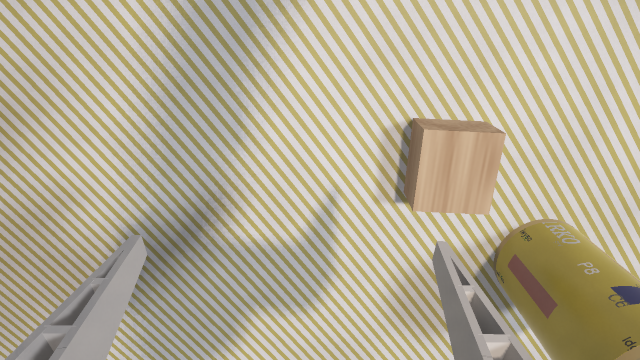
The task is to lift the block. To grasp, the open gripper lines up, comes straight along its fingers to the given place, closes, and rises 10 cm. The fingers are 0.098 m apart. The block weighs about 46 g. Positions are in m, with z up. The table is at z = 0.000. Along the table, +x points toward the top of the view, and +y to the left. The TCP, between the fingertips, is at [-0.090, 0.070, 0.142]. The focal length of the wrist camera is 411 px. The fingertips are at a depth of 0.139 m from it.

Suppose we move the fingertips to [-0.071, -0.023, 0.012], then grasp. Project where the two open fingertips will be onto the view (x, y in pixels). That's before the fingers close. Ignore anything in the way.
[376, 112] and [536, 115]

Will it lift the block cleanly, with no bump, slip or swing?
Yes.

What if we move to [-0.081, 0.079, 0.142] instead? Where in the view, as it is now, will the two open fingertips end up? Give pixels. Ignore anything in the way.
[113, 219] and [410, 225]

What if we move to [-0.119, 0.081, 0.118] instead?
[151, 278] and [387, 283]

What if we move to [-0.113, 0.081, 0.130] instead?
[137, 283] and [393, 288]

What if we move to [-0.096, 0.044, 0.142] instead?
[223, 261] and [509, 267]

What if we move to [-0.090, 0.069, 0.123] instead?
[169, 219] and [426, 224]

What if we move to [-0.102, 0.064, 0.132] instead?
[176, 261] and [440, 266]

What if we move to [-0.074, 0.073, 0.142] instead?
[127, 200] and [429, 206]
